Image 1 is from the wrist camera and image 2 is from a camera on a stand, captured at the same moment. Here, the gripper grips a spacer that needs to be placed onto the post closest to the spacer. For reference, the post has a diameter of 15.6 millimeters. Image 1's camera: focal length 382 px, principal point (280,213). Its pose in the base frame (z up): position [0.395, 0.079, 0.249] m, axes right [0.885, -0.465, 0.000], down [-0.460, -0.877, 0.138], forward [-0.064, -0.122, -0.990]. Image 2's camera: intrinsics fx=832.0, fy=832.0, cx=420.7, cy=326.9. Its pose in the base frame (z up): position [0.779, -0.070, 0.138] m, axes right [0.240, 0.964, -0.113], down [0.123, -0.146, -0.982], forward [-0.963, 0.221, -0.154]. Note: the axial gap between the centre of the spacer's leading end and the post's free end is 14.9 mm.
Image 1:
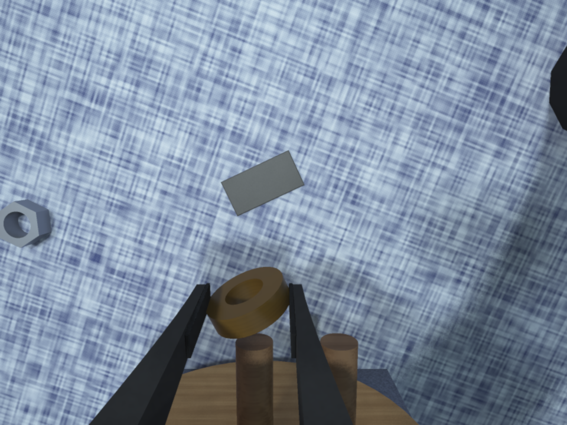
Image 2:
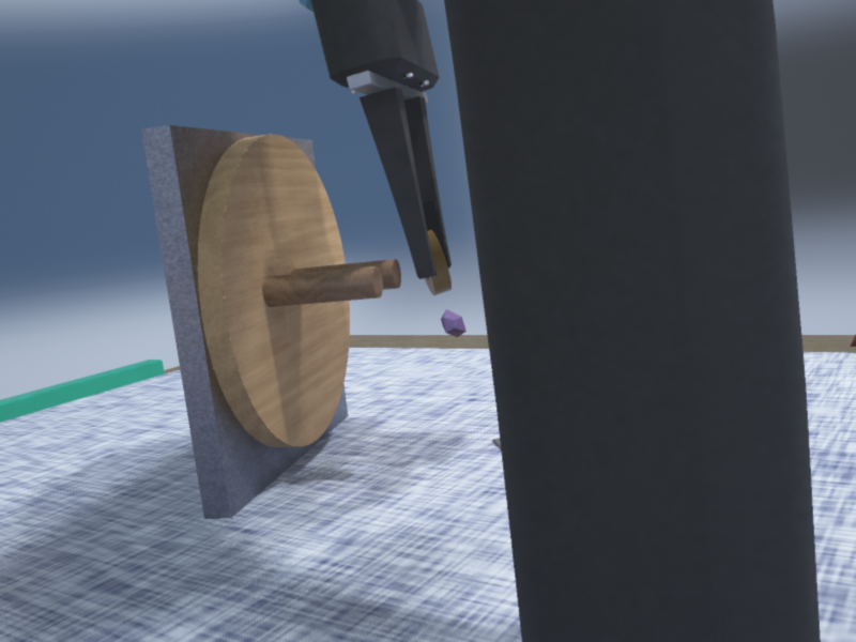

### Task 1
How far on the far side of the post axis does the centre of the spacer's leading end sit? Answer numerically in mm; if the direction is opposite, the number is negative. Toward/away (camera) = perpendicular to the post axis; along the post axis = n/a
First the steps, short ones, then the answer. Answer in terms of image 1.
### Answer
Image 1: leading end at (253,309), post at (254,341)
Image 2: leading end at (423,265), post at (397,273)
Let g be the gap along the axis, d the offset away from image 1's camera, and s the offset to the right in image 1
s ≈ -0.2 mm
In image 1 it looks 12.2 mm out along the axis: 0.9 g + 0.44 d = 12.2
In image 2 it looks -2.7 mm across the axis (down is positive): 0.99 d + 0.16 s = -2.7
Solving: g = 14.9 mm, d = -2.7 mm
Final answer: -2.7
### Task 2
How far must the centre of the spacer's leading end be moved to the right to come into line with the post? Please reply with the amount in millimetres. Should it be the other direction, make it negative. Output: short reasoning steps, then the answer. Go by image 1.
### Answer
Leading end at (253,309), post at (254,341)
Gap along the axis ≈ 14.9 mm
Pushed straight on, it lands at (253,344)
Its miss has a component of 0.5 px to the left
Scale that way ≈ 2.44 px/mm
Offset = 0.5 / 2.44 = 0.2 mm
Final answer: 0.2
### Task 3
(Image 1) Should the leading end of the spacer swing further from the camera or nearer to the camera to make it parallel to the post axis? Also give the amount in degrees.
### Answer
nearer, 11°
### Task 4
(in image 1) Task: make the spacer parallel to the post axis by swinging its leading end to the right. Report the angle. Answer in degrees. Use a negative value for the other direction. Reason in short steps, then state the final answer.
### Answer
Leading end at (253,309)
10 mm back along its center line: (243,289)
If it were straight, that would be at (253,285)
The difference has a component of 10.0 px to the left
At about 2.53 px/mm, that's 10.0 / 2.53 = 4.0 mm
Its back end leans asin(4.0 / 10) = 24° that way, so its leading end points to the right
Final answer: -24
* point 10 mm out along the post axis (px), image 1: (254,318)
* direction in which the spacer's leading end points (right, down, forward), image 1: [0.38, 0.87, 0.32]
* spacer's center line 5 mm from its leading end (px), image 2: (432,262)
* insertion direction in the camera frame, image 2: [-0.97, 0.07, 0.25]
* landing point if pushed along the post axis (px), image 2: (396,268)
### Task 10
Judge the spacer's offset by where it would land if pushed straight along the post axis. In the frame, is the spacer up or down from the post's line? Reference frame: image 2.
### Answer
It's up from the line in the frame.
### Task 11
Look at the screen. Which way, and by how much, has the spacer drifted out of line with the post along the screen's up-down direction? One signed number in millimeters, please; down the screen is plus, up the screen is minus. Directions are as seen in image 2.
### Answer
-2.7 mm
